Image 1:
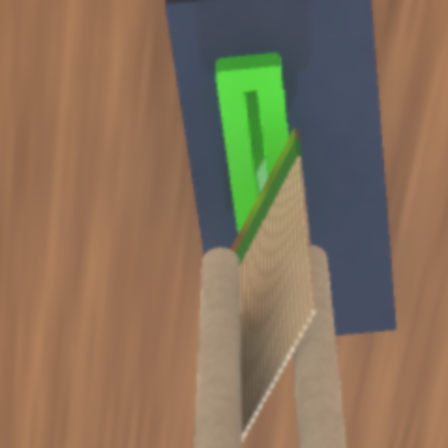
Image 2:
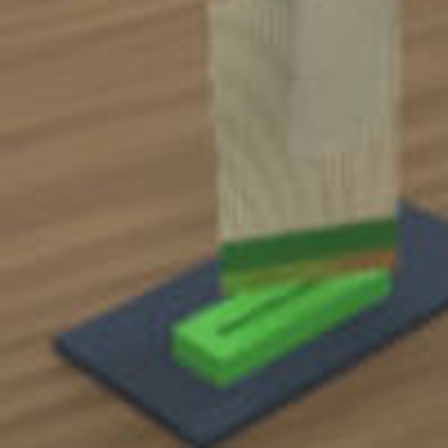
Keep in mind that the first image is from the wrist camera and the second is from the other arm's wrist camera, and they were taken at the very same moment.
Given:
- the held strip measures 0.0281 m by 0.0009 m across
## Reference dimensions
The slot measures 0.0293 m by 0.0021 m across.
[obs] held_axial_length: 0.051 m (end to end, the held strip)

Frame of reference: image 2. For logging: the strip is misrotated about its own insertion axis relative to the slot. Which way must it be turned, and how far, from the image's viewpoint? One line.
counterclockwise 31 degrees

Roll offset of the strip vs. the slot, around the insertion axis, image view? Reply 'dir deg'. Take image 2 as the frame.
cw 31

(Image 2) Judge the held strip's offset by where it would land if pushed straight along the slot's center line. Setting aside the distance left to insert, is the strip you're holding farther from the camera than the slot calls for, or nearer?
Farther

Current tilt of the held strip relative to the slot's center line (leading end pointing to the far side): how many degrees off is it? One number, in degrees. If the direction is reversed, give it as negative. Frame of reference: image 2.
+1

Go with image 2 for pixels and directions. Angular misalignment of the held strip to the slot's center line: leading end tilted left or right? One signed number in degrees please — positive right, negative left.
+2

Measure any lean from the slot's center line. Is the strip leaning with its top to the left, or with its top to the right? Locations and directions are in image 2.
Top to the left

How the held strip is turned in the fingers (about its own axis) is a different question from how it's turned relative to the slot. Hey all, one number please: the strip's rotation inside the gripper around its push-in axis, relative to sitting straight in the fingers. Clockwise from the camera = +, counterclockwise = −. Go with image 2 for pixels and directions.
26°

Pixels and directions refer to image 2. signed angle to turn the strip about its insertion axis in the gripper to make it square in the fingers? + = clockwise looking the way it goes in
-26°

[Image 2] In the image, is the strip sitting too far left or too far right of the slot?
Right
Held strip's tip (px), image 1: [262, 193]
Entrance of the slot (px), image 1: [259, 165]
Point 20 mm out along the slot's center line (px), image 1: [261, 232]
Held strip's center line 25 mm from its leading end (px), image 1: [266, 275]
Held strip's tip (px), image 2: [309, 280]
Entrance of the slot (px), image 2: [285, 296]
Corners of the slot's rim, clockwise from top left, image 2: [213, 330], [343, 260], [353, 265], [222, 335]
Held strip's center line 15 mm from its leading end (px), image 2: [307, 200]
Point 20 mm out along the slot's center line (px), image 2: [287, 187]
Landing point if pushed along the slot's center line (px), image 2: [309, 284]
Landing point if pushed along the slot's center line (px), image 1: [262, 190]

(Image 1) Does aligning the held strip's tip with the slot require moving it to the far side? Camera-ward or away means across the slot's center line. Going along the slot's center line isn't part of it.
No

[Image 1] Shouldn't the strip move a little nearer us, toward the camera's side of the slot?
Yes

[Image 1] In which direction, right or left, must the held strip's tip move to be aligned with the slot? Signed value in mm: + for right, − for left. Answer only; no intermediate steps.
-0.3
